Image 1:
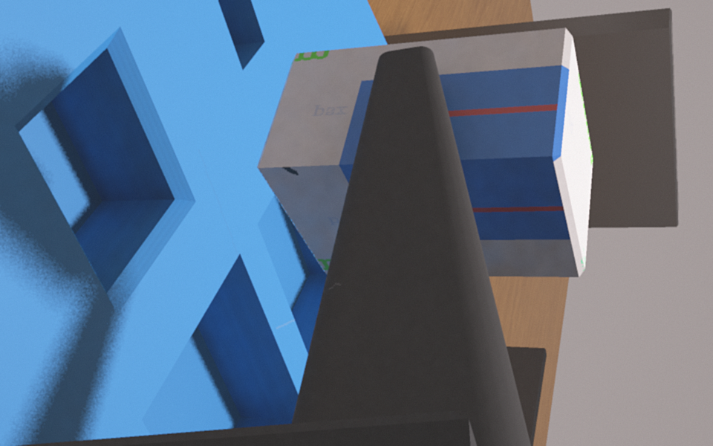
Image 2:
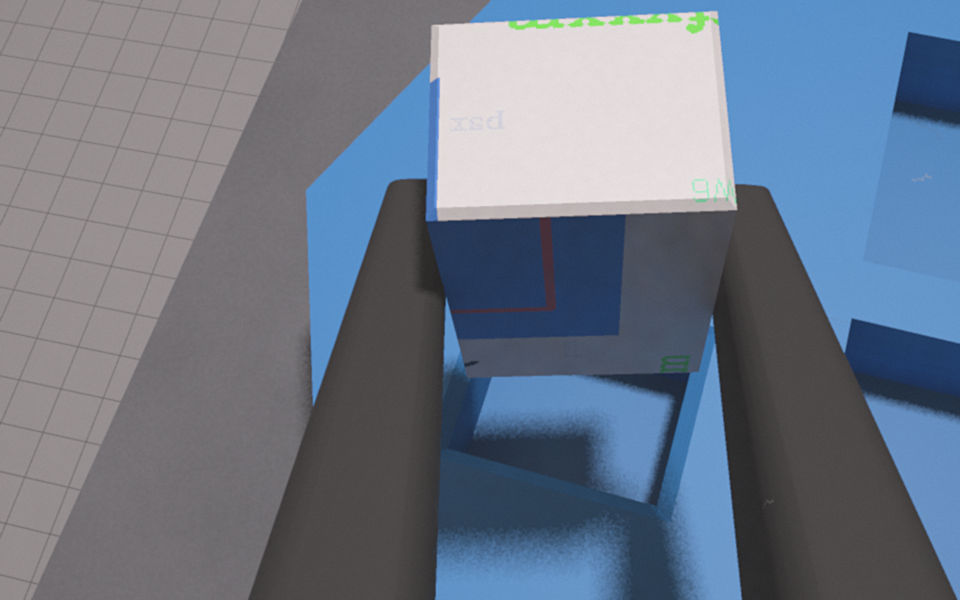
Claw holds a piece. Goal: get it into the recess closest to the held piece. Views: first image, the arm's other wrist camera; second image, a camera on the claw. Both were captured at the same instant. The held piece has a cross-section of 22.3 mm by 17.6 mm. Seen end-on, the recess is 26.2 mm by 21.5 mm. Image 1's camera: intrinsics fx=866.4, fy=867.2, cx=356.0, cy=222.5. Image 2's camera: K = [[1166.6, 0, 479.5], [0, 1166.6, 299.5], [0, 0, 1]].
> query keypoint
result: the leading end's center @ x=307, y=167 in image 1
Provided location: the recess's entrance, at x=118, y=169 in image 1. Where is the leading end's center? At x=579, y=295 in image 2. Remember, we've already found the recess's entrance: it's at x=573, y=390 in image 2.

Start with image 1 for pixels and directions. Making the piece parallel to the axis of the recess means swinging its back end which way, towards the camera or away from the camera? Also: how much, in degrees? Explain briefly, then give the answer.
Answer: If it were straight, the piece would be seen about 65° from end-on
It's seen about 65° from end-on
Its back end leans 65 - 65 = 0°
=> 0°

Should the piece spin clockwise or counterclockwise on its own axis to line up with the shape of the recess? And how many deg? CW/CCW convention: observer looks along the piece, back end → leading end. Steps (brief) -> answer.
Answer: Across its leading end, its midline runs from x=291, y=221 to x=321, y=118
Matched to the recess, that would run from x=284, y=207 to x=327, y=132
So it's rolled about 17° counterclockwise
=> 17° clockwise

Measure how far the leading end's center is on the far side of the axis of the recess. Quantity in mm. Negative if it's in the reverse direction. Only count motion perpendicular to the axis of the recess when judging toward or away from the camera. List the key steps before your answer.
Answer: Image 1: leading end at x=307, y=167, recess at x=118, y=169
Image 2: leading end at x=579, y=295, recess at x=573, y=390
Let g be the gap along the axis, d the offset away from image 1's camera, and s the offset downward in image 1
s ≈ 0.8 mm
In image 1 it looks 22.8 mm out along the axis: 0.8 g + 0.6 d = 22.8
In image 2 it looks 0.9 mm across the axis (right is positive): 0.78 d + 0.63 s = 0.9
Solving: g = 28.1 mm, d = 0.5 mm
=> +0.5

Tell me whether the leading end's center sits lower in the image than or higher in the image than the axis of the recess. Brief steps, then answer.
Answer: Leading end at x=307, y=167, recess at x=118, y=169
Gap along the axis ≈ 28.1 mm
Pushed straight in, it lands at x=121, y=175
Its miss has a component of 5.9 px down in the image
Scale that way ≈ 7.31 px/mm
Offset = 5.9 / 7.31 = 0.8 mm
=> lower

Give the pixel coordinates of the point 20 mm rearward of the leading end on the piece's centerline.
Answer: x=462, y=161

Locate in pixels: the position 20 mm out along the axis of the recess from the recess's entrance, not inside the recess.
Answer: x=247, y=164

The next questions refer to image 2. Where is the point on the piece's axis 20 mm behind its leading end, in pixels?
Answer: x=577, y=196

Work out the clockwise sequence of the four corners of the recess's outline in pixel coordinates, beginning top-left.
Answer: x=496, y=288, x=698, y=338, x=657, y=501, x=445, y=443

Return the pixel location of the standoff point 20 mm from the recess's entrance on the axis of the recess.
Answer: x=571, y=325

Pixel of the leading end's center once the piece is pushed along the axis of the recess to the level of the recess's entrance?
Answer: x=581, y=392

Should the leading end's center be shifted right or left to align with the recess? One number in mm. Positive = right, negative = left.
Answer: -0.9

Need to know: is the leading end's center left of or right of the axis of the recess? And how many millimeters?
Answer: 0.9 mm right
